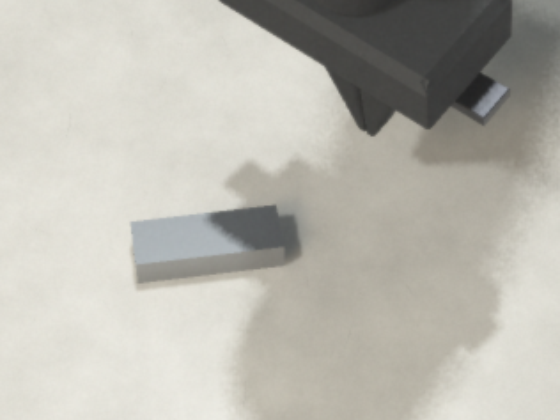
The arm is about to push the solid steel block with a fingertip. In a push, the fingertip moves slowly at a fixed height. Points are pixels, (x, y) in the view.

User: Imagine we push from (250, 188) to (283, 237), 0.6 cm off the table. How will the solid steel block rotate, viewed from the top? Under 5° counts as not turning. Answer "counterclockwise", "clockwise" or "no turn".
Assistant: clockwise
